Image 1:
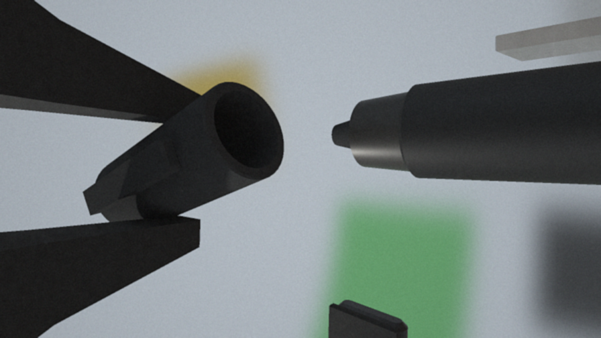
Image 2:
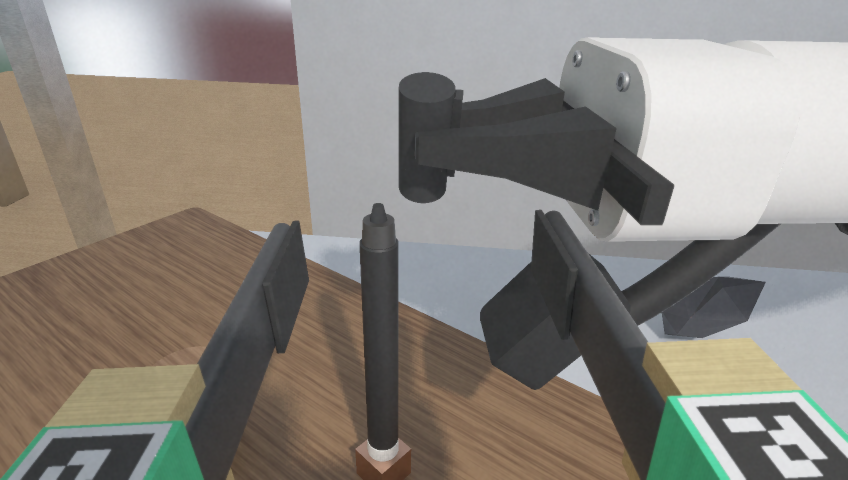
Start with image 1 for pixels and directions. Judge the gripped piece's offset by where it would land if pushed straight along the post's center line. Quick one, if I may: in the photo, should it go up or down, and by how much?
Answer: Down, 1.7 mm
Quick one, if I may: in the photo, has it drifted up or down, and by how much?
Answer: Up, 1.7 mm
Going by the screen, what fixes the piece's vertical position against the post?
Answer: Bring it lower
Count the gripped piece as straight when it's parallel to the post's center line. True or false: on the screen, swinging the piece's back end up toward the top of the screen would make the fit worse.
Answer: False
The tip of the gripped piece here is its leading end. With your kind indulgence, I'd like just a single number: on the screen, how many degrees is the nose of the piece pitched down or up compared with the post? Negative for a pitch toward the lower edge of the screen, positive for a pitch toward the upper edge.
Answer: +19°
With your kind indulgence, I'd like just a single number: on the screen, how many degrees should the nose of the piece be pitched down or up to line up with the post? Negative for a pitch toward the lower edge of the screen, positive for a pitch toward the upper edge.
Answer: -19°
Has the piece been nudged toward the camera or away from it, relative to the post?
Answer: Toward it
